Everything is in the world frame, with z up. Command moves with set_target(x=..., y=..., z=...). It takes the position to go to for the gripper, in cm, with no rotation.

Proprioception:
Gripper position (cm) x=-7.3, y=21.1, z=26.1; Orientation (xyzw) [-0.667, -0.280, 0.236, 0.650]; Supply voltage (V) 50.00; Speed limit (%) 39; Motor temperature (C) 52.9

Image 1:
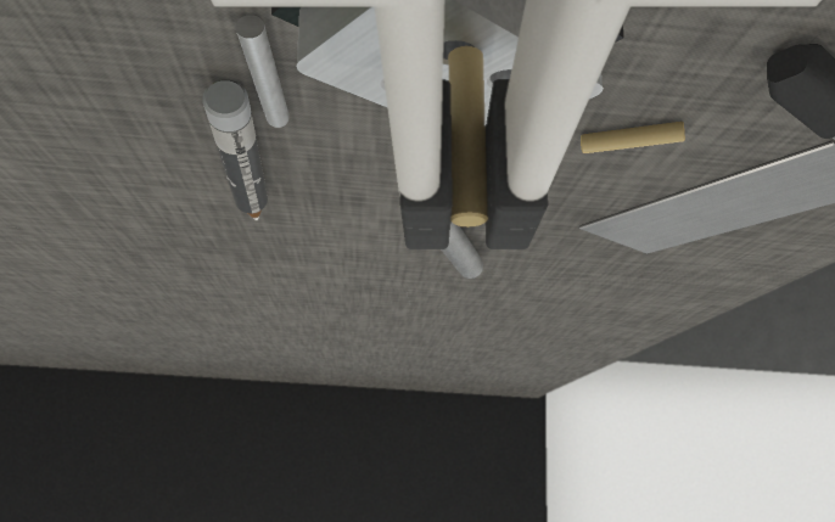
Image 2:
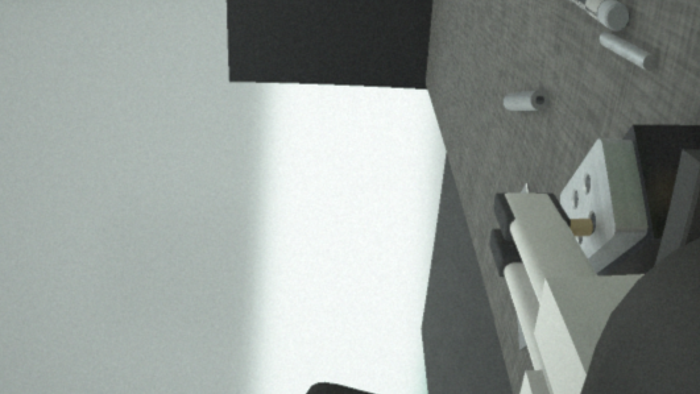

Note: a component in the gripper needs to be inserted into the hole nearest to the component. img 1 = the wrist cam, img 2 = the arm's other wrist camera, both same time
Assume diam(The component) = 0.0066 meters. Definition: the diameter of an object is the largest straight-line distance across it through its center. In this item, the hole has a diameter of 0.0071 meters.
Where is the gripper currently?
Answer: x=-7.3, y=21.1, z=26.1
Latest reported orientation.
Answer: [-0.667, -0.280, 0.236, 0.650]
